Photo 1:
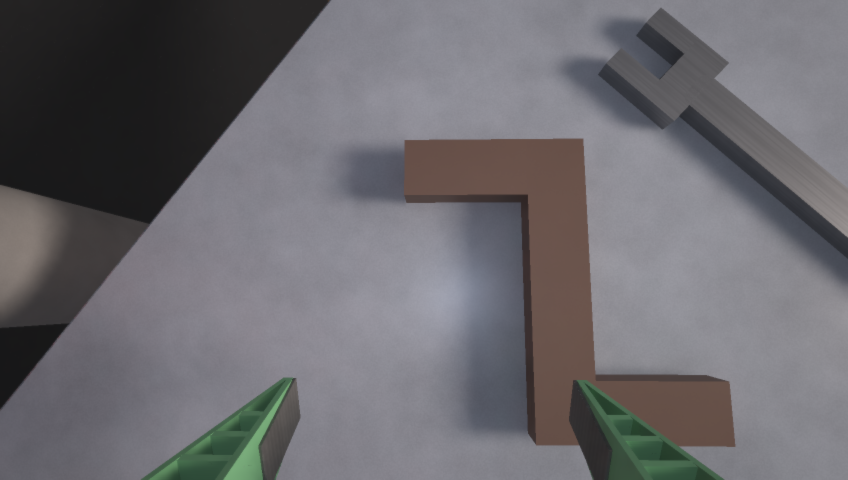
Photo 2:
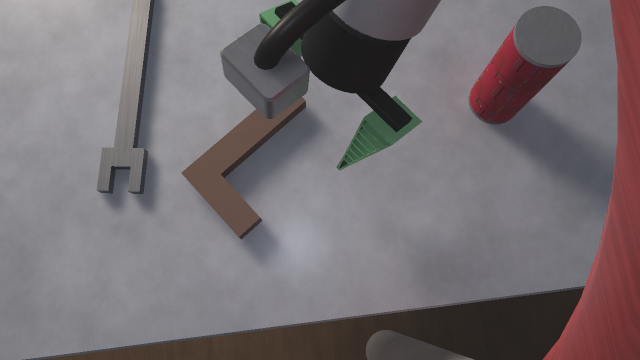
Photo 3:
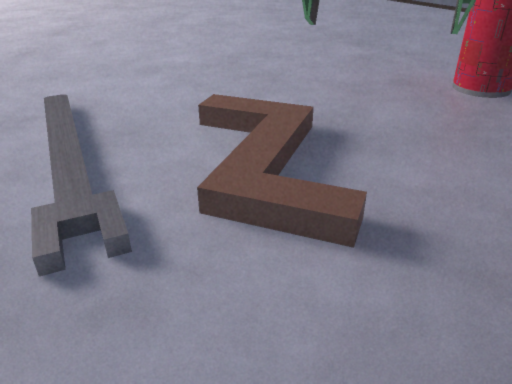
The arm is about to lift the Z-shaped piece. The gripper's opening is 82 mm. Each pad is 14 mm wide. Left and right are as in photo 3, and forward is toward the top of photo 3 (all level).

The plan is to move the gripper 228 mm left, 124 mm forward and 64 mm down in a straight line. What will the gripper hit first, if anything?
Nothing
